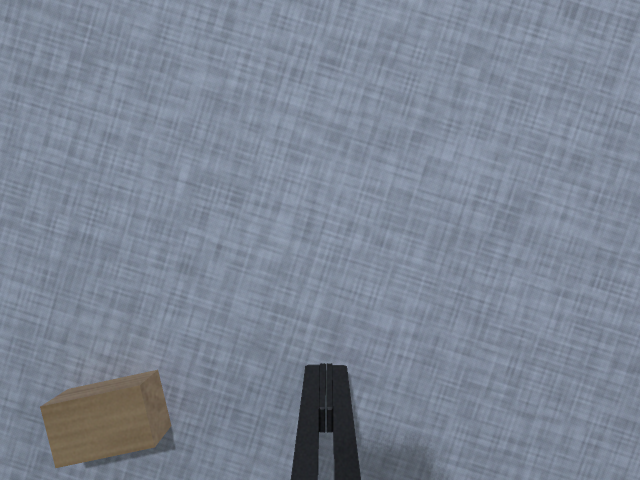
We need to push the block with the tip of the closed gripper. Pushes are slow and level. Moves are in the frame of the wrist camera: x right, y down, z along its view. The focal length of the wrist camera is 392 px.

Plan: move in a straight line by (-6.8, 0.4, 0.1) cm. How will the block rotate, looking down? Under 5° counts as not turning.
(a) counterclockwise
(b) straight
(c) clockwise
a
